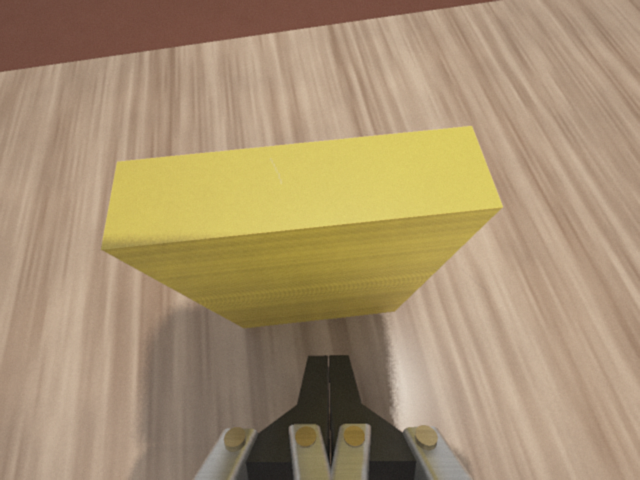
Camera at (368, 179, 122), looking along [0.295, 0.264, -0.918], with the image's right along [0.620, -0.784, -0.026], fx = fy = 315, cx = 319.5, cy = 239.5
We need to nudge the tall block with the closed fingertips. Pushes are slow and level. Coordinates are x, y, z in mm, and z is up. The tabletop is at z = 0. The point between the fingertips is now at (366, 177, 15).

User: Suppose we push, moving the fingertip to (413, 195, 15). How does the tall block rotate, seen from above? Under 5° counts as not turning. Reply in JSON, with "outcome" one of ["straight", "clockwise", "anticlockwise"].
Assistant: {"outcome": "anticlockwise"}
